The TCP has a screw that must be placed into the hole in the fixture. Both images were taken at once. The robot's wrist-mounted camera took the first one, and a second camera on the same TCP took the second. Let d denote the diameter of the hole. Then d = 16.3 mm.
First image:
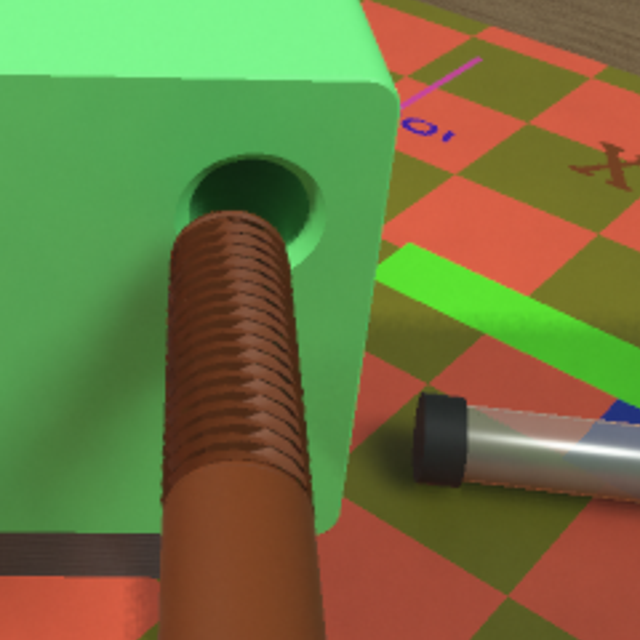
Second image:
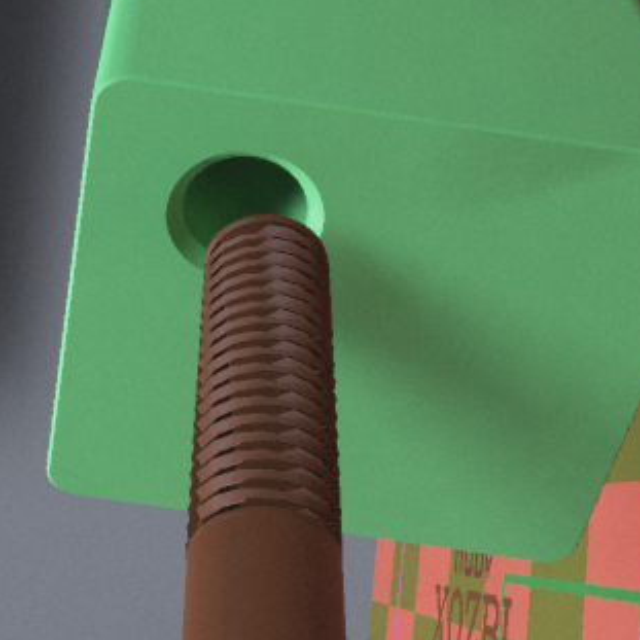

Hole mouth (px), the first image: x=250, y=218
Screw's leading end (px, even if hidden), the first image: x=228, y=257
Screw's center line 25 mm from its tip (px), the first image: x=233, y=379
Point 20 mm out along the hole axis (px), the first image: x=267, y=309
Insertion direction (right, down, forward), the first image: [0.00, -0.49, 0.87]
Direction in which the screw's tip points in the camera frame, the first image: [0.07, -0.49, 0.87]
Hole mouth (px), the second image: x=244, y=218
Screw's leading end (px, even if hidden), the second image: x=266, y=259
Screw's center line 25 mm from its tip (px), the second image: x=265, y=401
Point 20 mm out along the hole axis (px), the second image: x=243, y=314
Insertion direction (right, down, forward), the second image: [0.08, -0.55, 0.83]
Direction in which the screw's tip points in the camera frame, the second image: [0.09, -0.61, 0.79]
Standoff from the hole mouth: 4.2 mm
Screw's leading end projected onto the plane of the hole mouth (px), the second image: x=266, y=240
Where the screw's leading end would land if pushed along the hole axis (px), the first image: x=226, y=239
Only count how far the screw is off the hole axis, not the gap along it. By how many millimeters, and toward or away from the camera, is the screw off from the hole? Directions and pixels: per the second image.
3.5 mm away from the camera.
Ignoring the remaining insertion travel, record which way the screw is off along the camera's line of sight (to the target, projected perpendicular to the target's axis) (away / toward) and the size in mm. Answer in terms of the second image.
Away, 3.5 mm
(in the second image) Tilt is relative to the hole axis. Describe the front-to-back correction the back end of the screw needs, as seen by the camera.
Leaning toward the camera
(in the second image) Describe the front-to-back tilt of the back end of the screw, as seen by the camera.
Leaning away from the camera
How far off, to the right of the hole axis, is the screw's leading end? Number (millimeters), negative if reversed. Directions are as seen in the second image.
2.8
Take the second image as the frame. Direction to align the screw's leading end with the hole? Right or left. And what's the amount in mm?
Left, 2.8 mm
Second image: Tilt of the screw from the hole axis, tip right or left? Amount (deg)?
Right, 0.6°
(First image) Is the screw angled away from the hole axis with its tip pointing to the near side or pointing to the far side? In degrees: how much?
Far side, 0.7°
